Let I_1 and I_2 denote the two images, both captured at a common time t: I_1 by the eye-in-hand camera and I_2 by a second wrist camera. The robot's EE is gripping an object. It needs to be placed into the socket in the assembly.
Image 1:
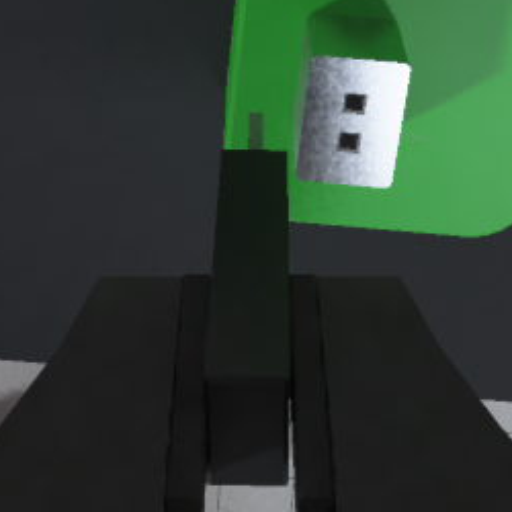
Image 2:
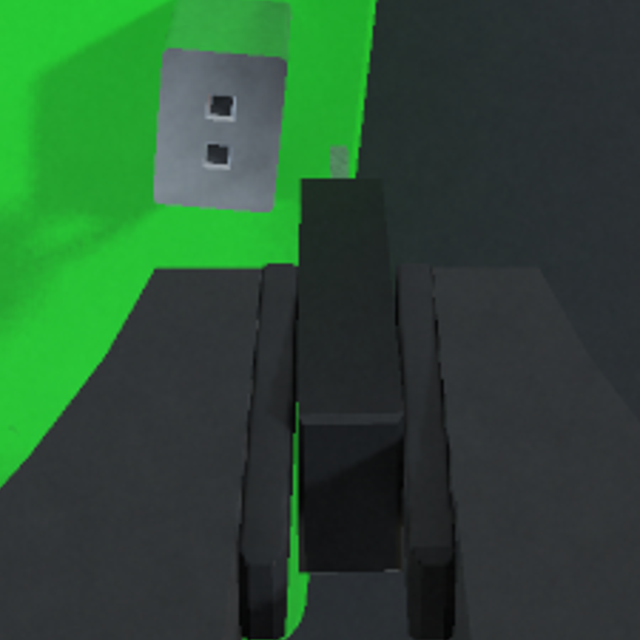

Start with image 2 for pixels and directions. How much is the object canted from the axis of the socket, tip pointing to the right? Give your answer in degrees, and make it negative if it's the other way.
-1
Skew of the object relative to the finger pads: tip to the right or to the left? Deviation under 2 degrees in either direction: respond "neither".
neither
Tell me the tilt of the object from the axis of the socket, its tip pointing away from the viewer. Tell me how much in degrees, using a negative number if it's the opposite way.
4
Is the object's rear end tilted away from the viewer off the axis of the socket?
no
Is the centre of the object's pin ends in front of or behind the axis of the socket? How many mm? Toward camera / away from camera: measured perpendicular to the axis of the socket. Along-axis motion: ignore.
behind, 0.4 mm
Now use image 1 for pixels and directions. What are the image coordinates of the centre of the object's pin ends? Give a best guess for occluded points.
(256, 137)
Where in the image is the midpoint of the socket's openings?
(351, 123)
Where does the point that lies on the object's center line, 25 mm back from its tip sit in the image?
(247, 403)
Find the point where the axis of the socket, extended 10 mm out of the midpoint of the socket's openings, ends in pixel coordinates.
(363, 196)
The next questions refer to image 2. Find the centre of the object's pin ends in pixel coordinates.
(338, 180)
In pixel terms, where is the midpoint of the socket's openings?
(219, 132)
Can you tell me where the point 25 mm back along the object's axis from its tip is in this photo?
(349, 463)
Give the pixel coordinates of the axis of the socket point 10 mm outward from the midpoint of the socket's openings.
(205, 225)
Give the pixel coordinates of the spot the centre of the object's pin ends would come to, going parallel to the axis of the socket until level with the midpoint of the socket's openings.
(338, 145)
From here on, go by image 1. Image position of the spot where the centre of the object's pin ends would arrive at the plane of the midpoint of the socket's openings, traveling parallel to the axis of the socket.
(256, 111)
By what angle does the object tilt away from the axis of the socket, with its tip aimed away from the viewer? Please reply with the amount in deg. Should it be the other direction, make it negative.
-4
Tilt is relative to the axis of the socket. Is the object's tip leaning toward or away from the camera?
It's leaning toward the camera.
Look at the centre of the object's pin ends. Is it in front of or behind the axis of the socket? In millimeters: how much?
in front, 1.6 mm
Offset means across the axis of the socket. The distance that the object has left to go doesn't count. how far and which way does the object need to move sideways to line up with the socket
7.4 mm right
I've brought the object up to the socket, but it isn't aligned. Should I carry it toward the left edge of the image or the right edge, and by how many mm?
The right edge, 7.4 mm
